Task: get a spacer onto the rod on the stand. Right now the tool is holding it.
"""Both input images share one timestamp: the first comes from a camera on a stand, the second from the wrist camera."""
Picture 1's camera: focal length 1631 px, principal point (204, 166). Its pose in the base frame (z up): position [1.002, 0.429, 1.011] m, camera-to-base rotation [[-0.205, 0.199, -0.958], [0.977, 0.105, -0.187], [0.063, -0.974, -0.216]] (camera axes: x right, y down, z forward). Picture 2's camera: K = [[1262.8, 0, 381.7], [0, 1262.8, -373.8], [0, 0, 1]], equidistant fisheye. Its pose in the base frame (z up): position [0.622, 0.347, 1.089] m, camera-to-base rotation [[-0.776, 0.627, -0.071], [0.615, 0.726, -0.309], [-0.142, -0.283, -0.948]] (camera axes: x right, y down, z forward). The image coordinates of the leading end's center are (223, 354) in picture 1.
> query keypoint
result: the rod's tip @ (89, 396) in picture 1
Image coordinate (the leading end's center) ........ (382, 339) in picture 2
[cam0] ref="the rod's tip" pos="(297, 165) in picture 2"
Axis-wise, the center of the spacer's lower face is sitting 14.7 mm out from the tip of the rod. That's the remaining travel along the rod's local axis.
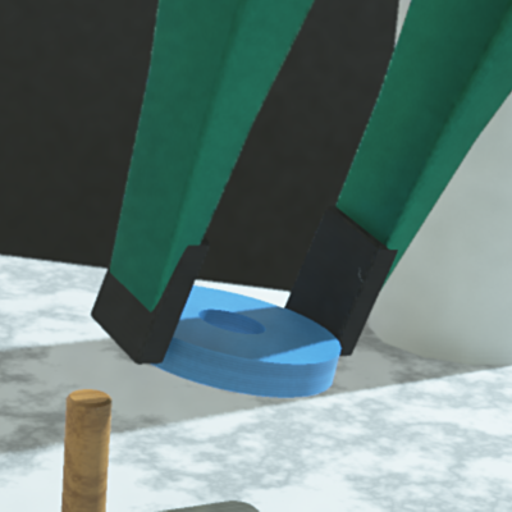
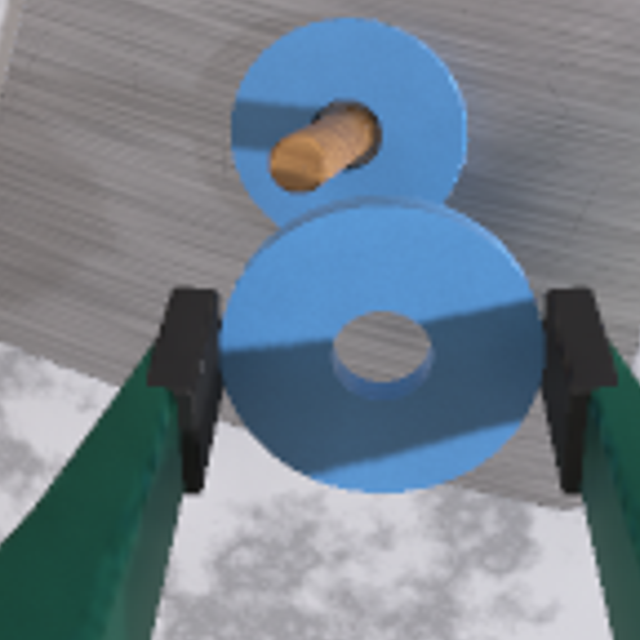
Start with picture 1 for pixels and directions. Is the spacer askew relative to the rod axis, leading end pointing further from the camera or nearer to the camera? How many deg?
1° nearer

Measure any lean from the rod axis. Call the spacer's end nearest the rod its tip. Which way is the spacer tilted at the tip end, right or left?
Left

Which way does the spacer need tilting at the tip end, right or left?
Right

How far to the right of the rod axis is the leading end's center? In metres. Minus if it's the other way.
0.0285

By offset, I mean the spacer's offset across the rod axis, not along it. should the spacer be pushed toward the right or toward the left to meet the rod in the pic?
toward the left

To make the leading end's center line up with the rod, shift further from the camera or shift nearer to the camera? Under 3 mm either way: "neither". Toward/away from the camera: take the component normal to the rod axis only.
further

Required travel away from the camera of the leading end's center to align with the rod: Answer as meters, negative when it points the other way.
0.0095
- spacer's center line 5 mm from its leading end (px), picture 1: (229, 332)
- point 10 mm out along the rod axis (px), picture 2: (284, 173)
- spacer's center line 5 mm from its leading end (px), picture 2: (382, 350)
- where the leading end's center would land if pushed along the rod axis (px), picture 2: (395, 316)
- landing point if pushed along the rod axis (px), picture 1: (219, 419)
